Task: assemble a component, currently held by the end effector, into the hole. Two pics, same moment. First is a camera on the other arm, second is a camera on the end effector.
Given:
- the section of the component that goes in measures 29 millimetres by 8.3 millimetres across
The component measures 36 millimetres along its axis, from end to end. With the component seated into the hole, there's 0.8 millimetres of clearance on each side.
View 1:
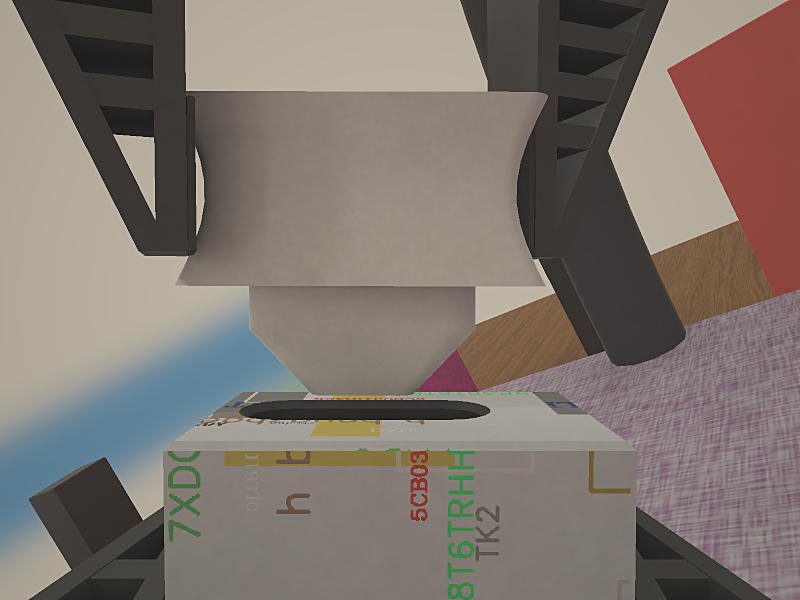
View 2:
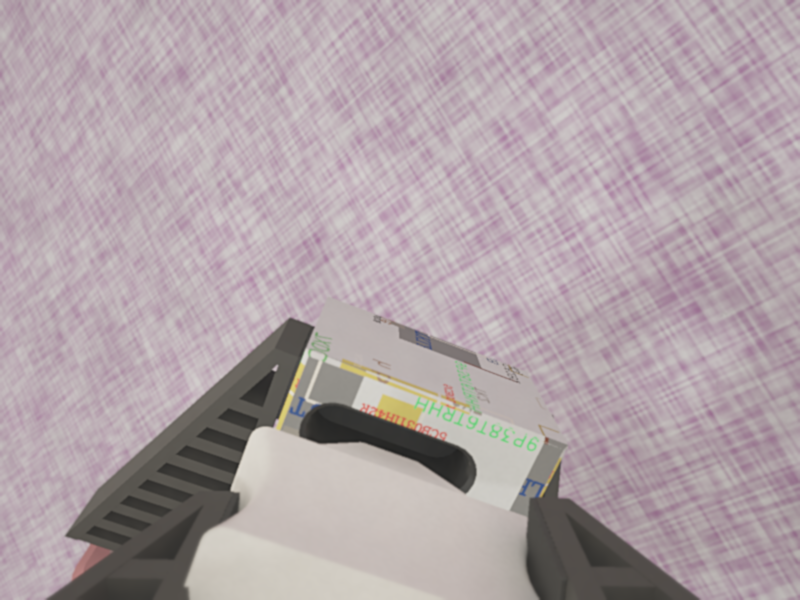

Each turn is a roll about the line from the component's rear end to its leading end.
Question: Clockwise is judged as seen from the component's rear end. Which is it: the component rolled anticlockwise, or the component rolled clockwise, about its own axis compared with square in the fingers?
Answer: Clockwise

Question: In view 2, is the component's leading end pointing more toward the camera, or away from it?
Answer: Away
